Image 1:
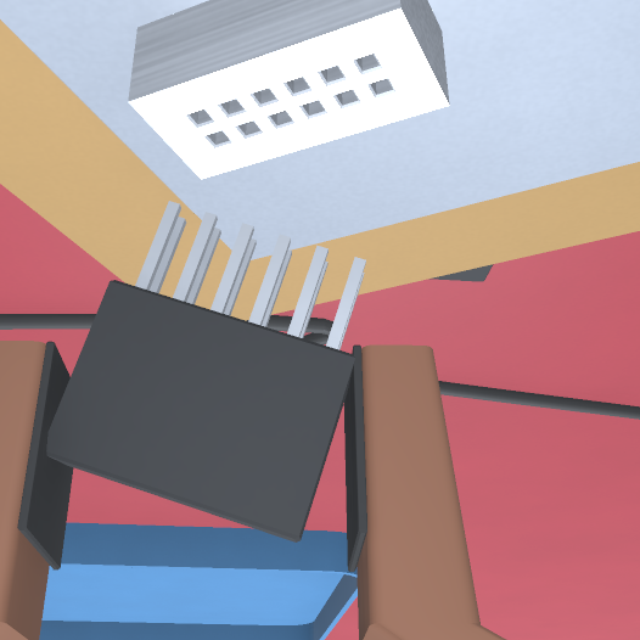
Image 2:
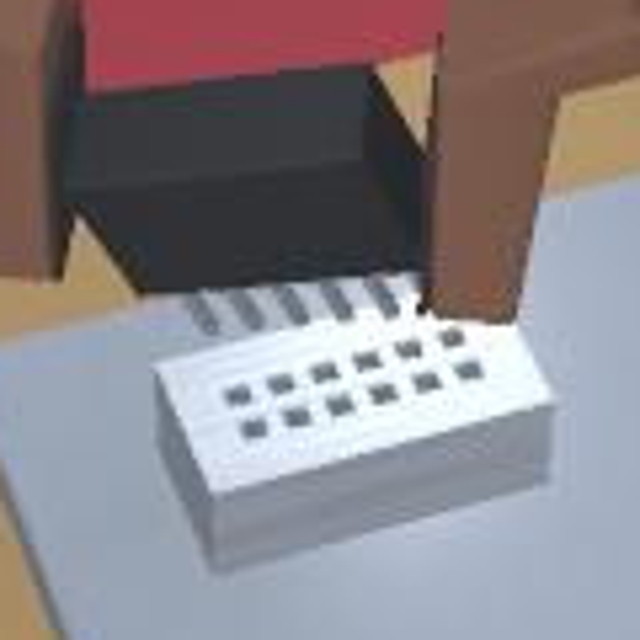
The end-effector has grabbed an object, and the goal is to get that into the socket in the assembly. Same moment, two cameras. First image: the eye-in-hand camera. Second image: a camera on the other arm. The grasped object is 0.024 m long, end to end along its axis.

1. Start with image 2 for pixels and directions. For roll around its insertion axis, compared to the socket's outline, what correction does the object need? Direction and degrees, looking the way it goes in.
Counterclockwise 27°
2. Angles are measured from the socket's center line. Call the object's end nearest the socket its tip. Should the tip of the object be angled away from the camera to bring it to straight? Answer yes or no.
no
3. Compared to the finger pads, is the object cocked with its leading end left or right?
right
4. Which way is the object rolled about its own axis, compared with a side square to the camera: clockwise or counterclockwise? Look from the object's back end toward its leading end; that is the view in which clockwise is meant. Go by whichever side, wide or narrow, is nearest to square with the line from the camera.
clockwise
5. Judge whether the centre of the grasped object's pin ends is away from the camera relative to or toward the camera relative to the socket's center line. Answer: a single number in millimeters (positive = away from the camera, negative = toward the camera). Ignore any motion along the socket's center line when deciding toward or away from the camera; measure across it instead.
-3.3
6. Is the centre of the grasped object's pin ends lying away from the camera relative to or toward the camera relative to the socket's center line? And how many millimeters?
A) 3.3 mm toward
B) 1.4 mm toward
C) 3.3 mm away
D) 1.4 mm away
A
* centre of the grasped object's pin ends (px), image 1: x=267, y=239
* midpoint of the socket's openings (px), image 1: x=289, y=103
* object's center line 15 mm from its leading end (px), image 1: x=212, y=393
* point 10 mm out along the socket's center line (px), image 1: x=288, y=188
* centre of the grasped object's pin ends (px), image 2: x=326, y=297
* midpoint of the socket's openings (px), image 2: x=353, y=382
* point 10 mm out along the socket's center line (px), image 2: x=355, y=294
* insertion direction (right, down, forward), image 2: [0.03, 0.75, 0.66]
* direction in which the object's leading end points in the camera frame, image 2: [0.36, 0.58, 0.73]
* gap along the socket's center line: 13.2 mm
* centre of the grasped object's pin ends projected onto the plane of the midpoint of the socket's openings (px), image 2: x=325, y=414
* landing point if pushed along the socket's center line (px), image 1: x=270, y=127
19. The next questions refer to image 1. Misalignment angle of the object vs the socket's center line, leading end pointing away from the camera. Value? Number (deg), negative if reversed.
-13
